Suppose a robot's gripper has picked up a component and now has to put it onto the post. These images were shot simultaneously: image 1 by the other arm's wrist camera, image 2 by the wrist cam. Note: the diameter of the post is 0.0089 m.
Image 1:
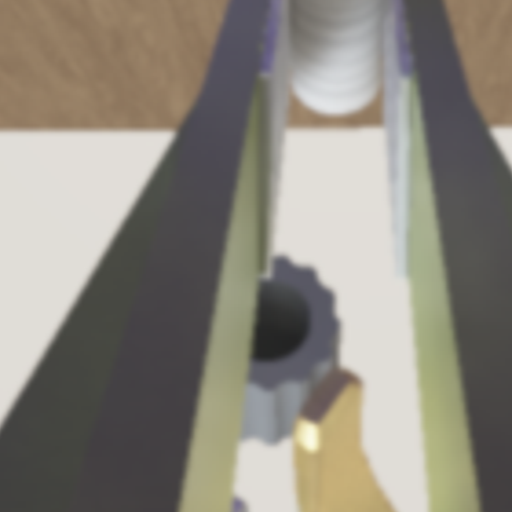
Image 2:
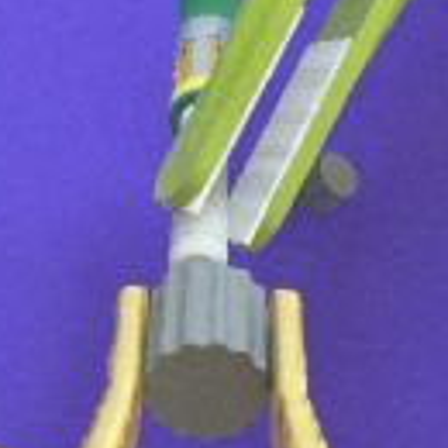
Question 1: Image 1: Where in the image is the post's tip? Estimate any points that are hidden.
[335, 80]
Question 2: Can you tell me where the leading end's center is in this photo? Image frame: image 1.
[267, 320]
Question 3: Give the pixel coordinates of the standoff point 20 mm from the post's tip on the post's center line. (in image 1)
[334, 183]
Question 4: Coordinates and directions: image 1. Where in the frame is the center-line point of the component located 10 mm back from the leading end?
[269, 360]
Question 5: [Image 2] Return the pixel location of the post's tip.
[197, 271]
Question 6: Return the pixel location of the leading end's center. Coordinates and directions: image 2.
[208, 307]
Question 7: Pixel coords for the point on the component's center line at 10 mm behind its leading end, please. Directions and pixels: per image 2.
[206, 363]
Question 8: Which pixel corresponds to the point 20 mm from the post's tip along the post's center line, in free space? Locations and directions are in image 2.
[193, 366]
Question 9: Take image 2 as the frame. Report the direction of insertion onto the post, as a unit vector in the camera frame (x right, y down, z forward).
[-0.01, -0.41, 0.91]
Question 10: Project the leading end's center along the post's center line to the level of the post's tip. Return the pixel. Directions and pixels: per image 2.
[212, 191]
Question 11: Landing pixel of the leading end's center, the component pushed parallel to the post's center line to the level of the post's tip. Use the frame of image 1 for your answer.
[260, 199]
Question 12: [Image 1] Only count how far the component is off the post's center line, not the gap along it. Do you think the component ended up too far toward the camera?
Yes
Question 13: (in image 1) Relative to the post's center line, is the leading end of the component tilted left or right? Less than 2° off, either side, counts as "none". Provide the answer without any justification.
none
